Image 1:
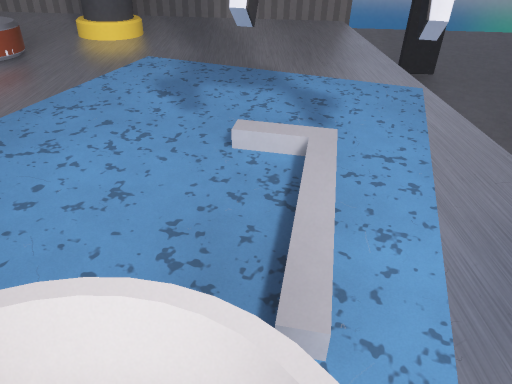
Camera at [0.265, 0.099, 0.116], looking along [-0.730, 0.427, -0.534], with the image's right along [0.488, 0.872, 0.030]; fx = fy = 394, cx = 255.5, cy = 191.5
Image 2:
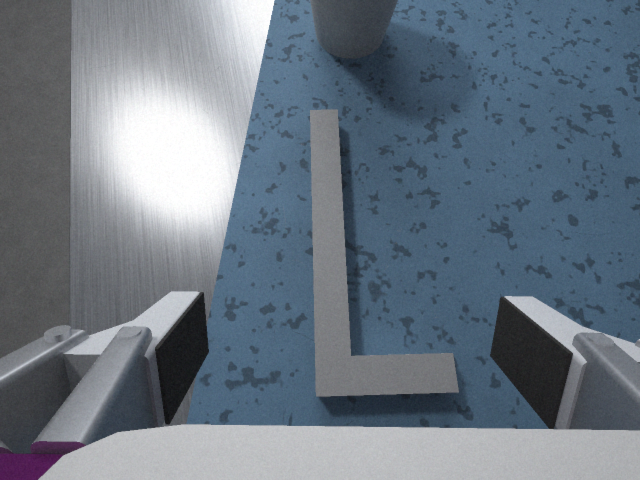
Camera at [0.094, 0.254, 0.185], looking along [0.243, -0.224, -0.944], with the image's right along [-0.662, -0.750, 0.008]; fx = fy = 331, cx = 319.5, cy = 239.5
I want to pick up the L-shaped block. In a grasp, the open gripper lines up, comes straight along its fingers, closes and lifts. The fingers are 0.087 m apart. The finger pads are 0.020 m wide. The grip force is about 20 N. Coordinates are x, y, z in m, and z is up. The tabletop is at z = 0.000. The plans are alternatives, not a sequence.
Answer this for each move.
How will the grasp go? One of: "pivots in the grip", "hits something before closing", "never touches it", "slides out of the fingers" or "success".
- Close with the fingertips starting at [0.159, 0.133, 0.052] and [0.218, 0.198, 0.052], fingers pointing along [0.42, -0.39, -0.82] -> never touches it
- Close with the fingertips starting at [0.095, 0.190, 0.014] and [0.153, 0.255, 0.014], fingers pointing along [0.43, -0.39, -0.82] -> success
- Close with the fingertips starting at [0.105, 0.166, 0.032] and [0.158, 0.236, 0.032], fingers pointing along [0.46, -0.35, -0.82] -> never touches it
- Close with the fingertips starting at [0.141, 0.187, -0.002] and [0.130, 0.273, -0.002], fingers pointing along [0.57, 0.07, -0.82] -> hits something before closing
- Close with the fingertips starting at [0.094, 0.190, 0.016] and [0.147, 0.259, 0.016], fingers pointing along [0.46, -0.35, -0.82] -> success
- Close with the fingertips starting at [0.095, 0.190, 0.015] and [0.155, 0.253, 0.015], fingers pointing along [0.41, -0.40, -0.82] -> success
